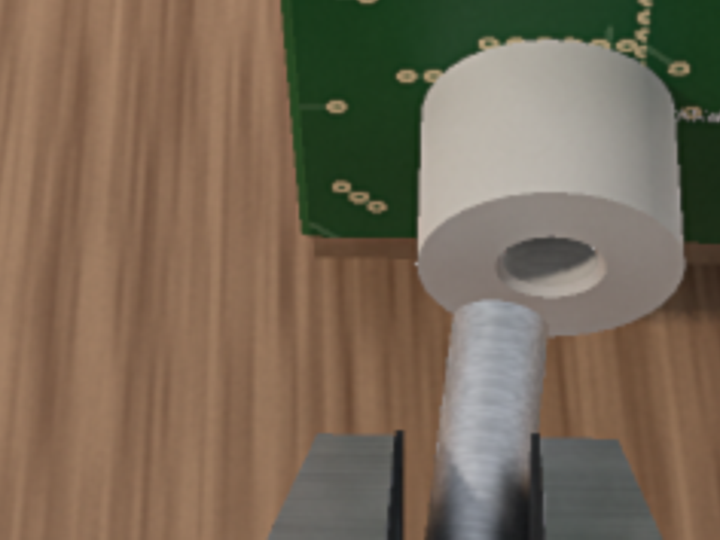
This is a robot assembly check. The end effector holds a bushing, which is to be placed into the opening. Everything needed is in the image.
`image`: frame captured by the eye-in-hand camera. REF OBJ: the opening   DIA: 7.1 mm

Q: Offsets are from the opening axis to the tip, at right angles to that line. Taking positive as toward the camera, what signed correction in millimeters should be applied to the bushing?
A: -2.2 mm

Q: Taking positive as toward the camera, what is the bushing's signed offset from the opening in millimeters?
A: +2.2 mm

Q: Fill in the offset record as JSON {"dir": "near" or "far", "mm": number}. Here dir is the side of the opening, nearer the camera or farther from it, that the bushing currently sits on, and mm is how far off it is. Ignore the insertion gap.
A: {"dir": "near", "mm": 2.2}

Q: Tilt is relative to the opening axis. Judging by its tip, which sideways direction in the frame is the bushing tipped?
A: Right

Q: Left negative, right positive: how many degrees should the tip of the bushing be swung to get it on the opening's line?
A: -6°

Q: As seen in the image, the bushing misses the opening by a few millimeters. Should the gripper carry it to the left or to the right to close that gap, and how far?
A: To the right, 3.7 mm

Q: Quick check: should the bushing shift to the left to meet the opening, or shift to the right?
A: It should shift to the right.

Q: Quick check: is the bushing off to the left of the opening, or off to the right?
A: It's off to the left.
